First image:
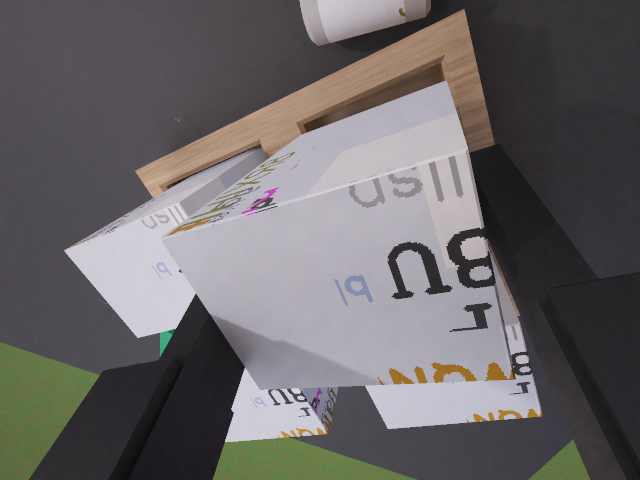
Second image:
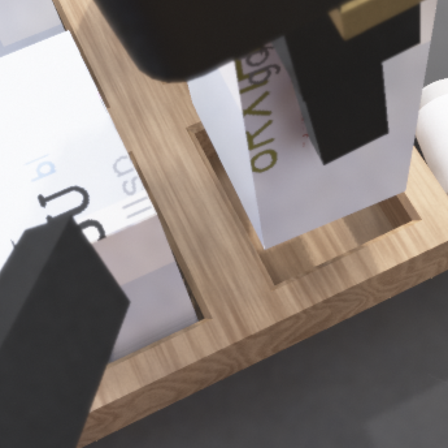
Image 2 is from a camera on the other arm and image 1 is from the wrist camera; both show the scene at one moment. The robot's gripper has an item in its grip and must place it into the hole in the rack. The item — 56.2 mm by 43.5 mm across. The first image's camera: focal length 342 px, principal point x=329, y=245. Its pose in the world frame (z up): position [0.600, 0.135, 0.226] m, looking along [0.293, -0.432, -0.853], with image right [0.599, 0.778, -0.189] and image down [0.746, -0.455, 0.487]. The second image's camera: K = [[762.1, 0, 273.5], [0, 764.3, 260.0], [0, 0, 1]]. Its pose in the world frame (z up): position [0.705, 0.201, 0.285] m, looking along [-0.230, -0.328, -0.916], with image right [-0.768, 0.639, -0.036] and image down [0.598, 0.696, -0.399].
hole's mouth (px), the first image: x=386, y=151
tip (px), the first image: x=384, y=165
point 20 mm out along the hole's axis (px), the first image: x=383, y=164
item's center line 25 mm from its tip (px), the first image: x=376, y=188
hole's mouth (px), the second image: x=299, y=172
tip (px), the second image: x=294, y=145
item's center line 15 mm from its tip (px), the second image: x=292, y=114
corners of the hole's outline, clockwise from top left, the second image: x=193, y=130, x=322, y=74, x=413, y=217, x=274, y=283
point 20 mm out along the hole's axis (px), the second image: x=299, y=137
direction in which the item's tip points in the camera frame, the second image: [0.07, 0.45, 0.89]
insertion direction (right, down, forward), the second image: [0.04, 0.40, 0.92]
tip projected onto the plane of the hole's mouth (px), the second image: x=295, y=174
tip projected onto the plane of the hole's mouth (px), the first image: x=386, y=154
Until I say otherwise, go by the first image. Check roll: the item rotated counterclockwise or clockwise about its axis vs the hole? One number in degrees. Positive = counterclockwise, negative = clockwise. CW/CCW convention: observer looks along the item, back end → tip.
-2
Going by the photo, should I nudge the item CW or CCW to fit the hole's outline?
Nudge it 2° CCW.
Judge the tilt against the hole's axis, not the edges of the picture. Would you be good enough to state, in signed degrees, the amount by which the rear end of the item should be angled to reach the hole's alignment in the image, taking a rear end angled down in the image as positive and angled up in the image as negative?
-2°
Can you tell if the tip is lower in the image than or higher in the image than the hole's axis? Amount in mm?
lower, 1.4 mm
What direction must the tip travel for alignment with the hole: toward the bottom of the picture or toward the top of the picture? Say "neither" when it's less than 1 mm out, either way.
up
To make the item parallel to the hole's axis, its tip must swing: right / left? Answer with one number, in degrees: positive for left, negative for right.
+4
